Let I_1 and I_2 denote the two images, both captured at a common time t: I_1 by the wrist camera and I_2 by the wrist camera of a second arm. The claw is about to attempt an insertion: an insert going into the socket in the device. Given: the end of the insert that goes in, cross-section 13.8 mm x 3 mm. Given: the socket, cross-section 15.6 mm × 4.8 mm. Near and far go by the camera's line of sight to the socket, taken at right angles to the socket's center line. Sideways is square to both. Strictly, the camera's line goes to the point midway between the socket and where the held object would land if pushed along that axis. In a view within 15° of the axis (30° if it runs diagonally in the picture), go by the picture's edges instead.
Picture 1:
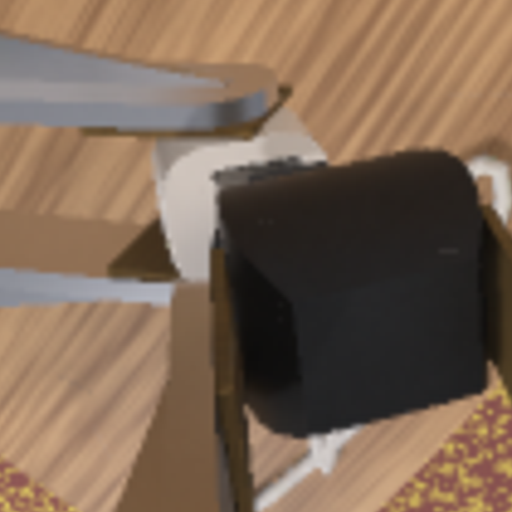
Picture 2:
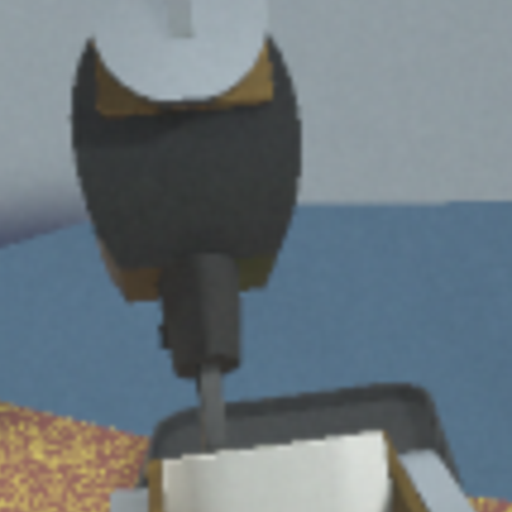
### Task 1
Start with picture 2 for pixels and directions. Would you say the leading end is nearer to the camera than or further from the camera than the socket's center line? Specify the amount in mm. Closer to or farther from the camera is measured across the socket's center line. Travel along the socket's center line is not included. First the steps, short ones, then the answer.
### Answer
Picture 2: leading end at [215, 449], socket at [217, 459]
Picture 1: leading end at [287, 175], socket at [258, 176]
Let g be the gap along the axis, d the offset away from picture 2's camera, and s the offset to the right in picture 2
s ≈ -0.1 mm
In picture 2 it looks 1.3 mm out along the axis: 1.0 g - 0.04 d = 1.3
In picture 1 it looks 4.4 mm across the axis (right is positive): 0.93 d - 0.36 s = 4.4
Solving: g = 1.5 mm, d = 4.7 mm
Final answer: 4.7 mm further

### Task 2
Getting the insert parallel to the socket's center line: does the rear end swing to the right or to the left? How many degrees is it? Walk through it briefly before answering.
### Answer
Leading end at [215, 449]
30 mm back along its center line: [193, 239]
If it were straight, that would be at [191, 239]
The difference has a component of 1.7 px to the right
At about 7.08 px/mm, that's 1.7 / 7.08 = 0.2 mm
Its rear end leans asin(0.2 / 30) = 0° that way
Final answer: 0°

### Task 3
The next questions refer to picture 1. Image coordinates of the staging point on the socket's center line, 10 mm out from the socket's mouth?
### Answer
[270, 198]

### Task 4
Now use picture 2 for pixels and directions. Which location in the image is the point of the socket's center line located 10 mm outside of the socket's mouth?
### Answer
[209, 385]

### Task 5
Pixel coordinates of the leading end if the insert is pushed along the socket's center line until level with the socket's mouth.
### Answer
[216, 460]

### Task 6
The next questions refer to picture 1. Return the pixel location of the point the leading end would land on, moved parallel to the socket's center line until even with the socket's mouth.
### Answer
[285, 172]

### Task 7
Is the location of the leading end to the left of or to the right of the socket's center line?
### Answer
Right

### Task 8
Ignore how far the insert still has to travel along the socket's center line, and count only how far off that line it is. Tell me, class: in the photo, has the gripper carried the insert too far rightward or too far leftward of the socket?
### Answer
It has carried it too far rightward.
